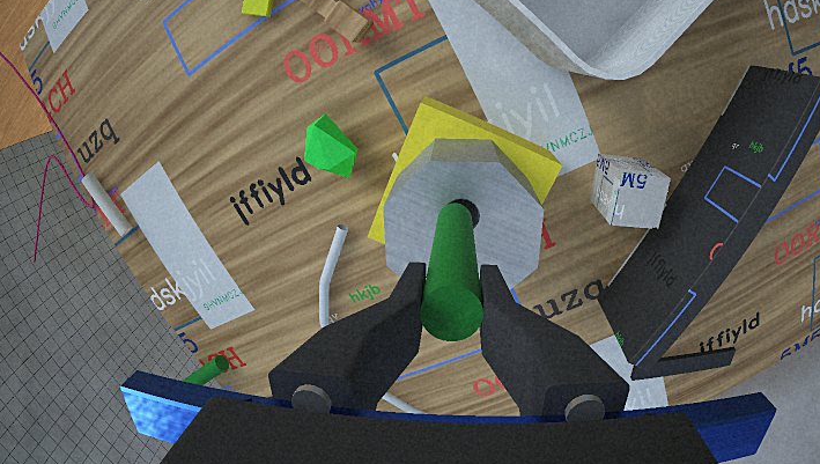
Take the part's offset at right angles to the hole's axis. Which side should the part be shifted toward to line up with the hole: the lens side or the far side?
the lens side
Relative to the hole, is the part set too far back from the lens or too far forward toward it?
Too far back from the lens, 1.1 mm.
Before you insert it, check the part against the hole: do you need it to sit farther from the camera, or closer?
Closer
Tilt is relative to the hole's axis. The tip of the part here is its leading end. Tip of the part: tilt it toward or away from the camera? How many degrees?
Toward, 8.1°
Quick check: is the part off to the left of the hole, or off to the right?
It's off to the left.
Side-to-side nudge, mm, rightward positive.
2.5 mm
